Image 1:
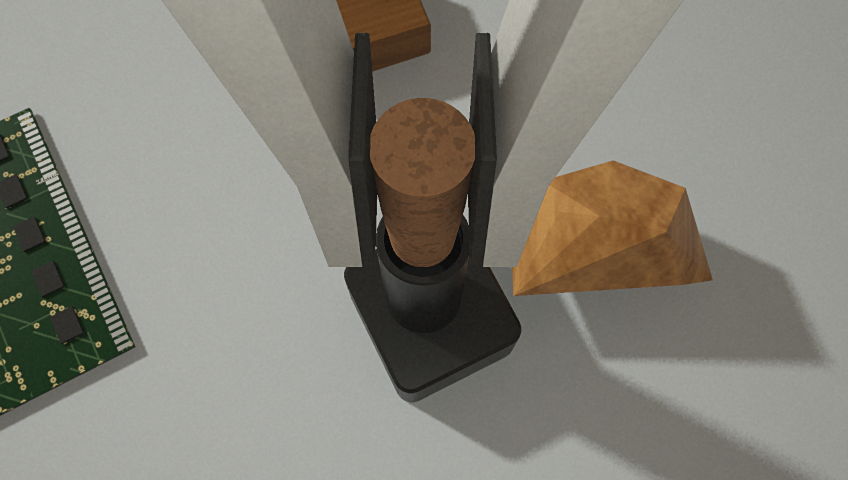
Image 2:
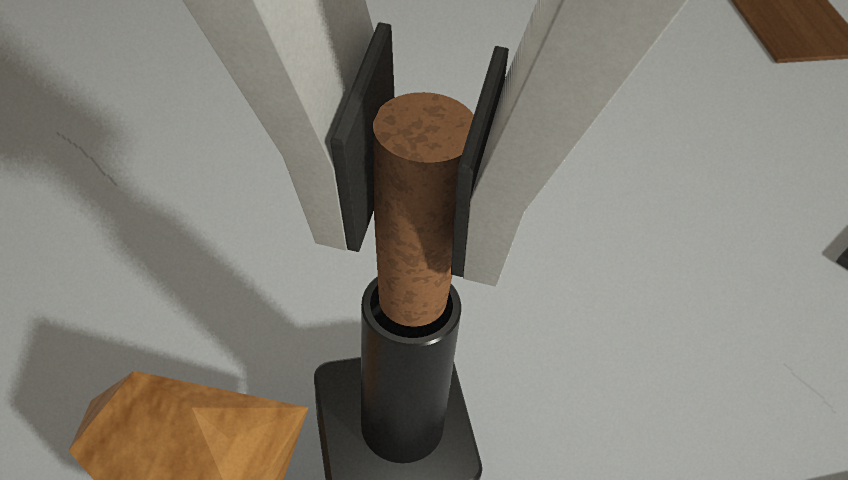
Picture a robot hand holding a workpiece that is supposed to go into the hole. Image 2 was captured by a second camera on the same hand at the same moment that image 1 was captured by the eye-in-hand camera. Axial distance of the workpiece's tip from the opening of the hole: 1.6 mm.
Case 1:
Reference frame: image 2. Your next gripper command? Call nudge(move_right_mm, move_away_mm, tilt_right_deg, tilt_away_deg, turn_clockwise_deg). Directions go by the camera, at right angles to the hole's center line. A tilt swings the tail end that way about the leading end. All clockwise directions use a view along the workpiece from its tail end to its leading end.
nudge(-0.2, 0.0, 0, 0, 0)
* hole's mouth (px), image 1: (423, 238)
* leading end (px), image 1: (422, 236)
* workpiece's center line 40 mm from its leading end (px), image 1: (422, 148)
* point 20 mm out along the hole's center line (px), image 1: (423, 201)
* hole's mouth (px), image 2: (411, 303)
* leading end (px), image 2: (412, 298)
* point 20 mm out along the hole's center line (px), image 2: (417, 230)
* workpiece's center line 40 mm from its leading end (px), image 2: (425, 130)
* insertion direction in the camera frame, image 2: [-0.06, 0.66, 0.75]
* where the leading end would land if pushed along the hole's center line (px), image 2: (412, 303)
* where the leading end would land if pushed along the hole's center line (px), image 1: (422, 238)
